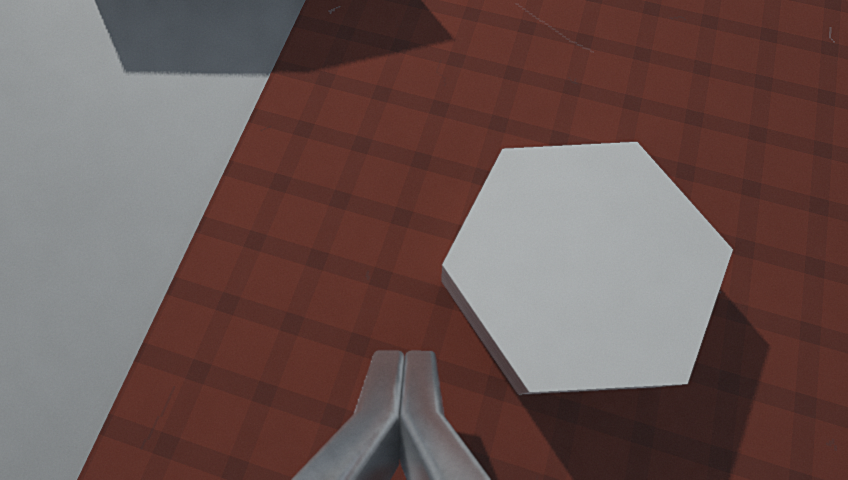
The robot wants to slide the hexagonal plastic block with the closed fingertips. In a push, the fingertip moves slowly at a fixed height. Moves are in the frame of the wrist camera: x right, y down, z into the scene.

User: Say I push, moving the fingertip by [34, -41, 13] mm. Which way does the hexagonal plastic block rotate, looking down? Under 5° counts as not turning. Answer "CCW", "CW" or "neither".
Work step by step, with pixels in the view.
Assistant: The push goes from [405, 377] to [517, 236].
In the view, it goes mostly up.
The center of mass is at [578, 266].
The push's line passes left of the center of mass.
Pushing up, left of the center of mass, turns it clockwise.
Answer: CW
